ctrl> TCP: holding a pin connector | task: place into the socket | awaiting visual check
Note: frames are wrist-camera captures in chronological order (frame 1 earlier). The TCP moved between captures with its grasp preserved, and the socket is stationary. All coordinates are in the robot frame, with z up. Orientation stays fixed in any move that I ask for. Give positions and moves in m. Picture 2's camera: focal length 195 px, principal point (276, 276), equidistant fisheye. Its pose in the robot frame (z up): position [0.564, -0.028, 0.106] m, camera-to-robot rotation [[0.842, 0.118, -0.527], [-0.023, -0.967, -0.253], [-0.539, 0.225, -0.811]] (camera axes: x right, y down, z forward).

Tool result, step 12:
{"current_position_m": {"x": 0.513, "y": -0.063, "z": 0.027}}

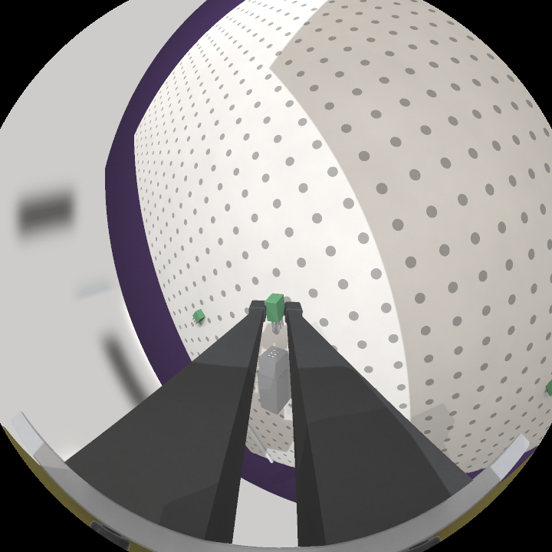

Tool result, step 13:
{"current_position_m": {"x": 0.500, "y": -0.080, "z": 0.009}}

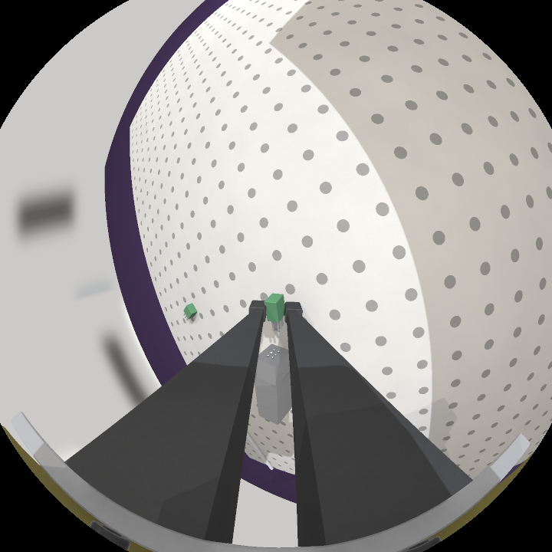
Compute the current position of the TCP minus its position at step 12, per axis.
{"x": -0.013, "y": -0.017, "z": -0.018}
